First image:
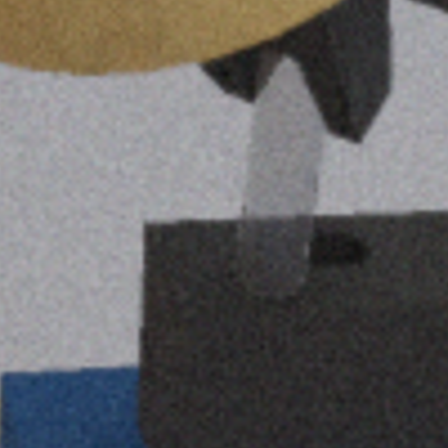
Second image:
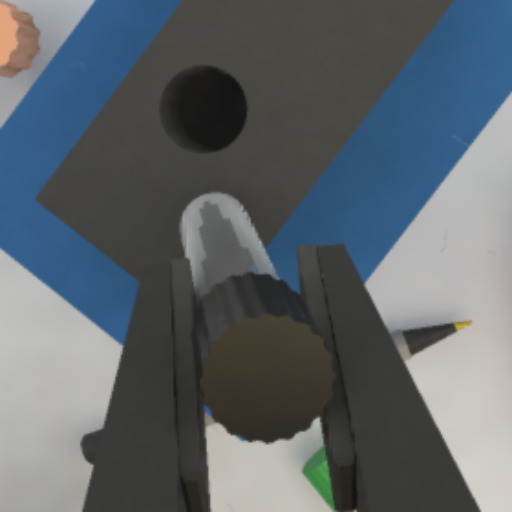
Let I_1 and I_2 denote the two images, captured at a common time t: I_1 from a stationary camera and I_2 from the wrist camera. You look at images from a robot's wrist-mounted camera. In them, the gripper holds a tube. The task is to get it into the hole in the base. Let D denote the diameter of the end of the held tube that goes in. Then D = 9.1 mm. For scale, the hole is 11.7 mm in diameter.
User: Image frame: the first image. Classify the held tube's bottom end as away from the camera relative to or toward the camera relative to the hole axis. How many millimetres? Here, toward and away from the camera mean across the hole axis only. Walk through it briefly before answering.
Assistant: Tip at (269, 278), hole at (330, 248)
Gap along the axis ≈ 1.1 mm
Pushed straight in, it lands at (269, 285)
Its miss has a component of 41.7 px toward the camera
Scale that way ≈ 3.2 px/mm
Offset = 41.7 / 3.2 = 13.0 mm
Answer: toward, 13.0 mm

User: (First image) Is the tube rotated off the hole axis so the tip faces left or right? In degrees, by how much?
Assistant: left, 3°

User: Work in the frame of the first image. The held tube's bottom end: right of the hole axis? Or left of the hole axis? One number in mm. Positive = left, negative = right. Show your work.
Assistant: Tip at (269, 278), hole at (330, 248)
Gap along the axis ≈ 1.1 mm
Pushed straight in, it lands at (269, 285)
Its miss has a component of 58.1 px left
Scale that way ≈ 7.56 px/mm
Offset = 58.1 / 7.56 = 7.7 mm
Answer: 7.7

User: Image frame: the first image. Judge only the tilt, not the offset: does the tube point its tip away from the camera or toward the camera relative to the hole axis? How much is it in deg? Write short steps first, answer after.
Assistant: If it were straight, the tube would be seen about 65° from end-on
It's seen about 51° from end-on
Its back end leans 65 - 51 = 14° toward the camera, so its tip points away from the camera
Answer: away, 14°
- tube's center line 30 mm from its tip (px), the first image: (293, 87)
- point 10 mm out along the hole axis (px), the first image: (335, 180)
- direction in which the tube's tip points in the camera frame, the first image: [-0.15, 0.75, 0.65]
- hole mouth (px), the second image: (203, 109)
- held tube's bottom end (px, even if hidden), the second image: (214, 225)
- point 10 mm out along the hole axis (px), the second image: (194, 108)
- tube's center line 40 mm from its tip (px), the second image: (253, 338)
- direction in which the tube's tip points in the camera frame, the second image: [-0.06, -0.13, 0.99]
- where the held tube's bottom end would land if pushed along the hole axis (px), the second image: (215, 224)

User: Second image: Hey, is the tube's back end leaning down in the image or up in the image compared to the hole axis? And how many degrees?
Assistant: down, 9°
